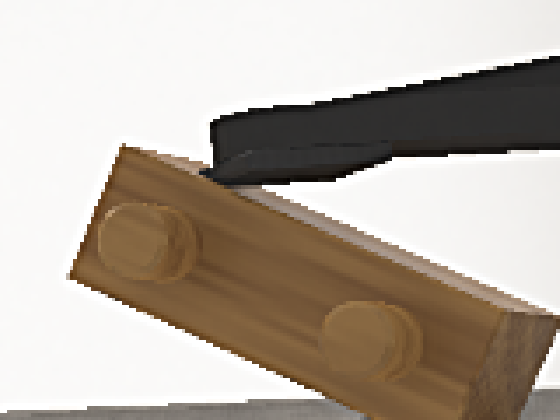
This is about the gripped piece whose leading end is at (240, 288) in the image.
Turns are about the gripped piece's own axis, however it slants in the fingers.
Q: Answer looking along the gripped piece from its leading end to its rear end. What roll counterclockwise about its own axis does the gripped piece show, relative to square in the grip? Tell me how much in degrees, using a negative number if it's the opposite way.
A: -31
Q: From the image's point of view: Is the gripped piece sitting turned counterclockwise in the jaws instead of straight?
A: No
